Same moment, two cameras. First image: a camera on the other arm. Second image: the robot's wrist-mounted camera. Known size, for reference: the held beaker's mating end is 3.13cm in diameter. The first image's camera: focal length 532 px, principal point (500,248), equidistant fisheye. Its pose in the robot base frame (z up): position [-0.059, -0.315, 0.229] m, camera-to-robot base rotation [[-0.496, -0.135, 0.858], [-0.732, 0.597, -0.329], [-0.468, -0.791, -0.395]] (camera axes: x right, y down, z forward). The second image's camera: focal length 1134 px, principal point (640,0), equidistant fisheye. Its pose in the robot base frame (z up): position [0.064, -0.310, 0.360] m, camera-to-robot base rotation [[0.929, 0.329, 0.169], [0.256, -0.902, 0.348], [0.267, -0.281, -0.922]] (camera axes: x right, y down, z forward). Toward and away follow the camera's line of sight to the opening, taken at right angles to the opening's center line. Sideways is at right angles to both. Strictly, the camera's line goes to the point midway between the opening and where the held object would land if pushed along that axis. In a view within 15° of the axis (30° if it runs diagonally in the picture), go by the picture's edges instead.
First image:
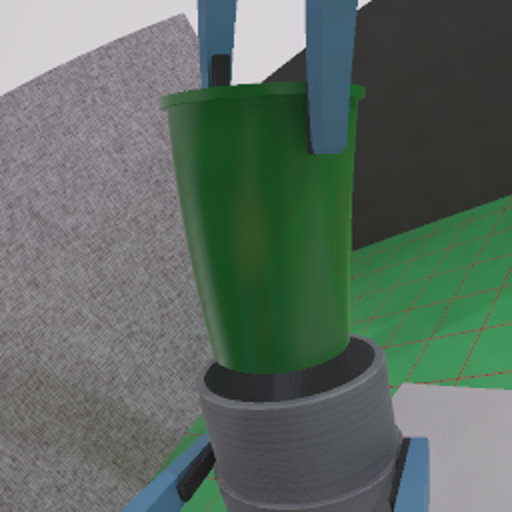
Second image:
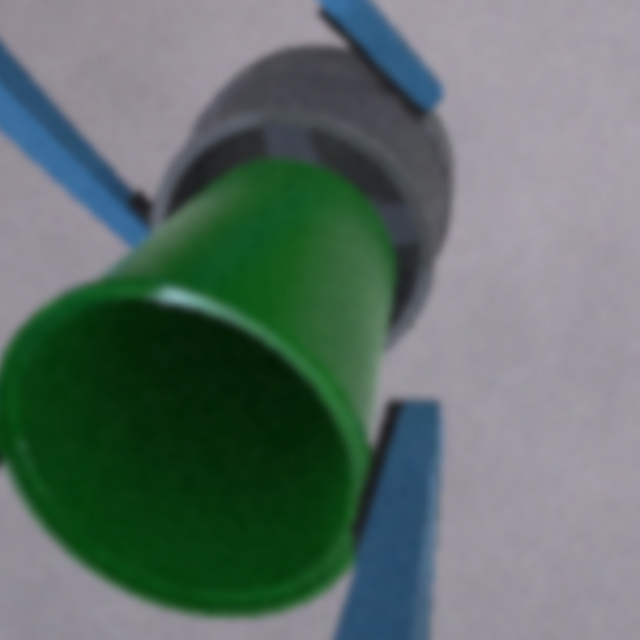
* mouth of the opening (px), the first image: (288,363)
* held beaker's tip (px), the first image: (281,343)
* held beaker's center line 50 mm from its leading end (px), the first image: (262,111)
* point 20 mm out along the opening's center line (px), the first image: (274,276)
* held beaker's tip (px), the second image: (290,259)
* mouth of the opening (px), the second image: (289,250)
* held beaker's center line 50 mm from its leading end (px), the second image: (184,448)
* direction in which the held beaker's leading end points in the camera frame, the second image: [-0.05, -0.20, 0.98]
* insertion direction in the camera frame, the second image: [-0.11, -0.19, 0.98]
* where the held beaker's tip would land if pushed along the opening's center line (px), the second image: (295,246)
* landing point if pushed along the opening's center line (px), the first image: (284,362)
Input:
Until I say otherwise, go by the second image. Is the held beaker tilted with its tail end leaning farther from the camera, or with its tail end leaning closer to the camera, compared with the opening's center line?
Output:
farther
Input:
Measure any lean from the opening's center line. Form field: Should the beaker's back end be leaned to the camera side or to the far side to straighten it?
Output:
The back end should be leaned 2.3° to the camera side.
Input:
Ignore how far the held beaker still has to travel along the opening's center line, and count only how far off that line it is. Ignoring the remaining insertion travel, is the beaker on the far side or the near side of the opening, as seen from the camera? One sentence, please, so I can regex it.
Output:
It is on the near side.
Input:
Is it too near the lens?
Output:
Yes
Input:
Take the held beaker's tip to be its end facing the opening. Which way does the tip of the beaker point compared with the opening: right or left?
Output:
Right
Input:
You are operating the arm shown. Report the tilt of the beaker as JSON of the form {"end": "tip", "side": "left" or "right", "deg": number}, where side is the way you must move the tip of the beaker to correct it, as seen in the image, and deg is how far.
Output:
{"end": "tip", "side": "left", "deg": 3.0}
